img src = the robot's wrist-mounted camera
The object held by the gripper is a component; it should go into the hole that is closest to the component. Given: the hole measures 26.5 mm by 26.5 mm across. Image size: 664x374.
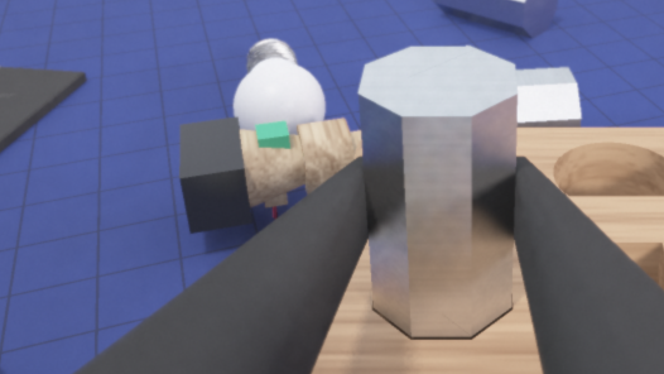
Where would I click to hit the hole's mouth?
(443, 289)
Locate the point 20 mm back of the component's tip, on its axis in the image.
(441, 202)
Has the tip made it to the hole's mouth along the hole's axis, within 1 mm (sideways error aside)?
Yes
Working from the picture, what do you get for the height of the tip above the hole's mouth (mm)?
0
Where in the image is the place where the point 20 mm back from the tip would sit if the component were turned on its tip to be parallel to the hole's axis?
(441, 202)
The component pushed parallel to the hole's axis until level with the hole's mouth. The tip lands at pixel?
(443, 288)
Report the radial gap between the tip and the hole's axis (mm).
0
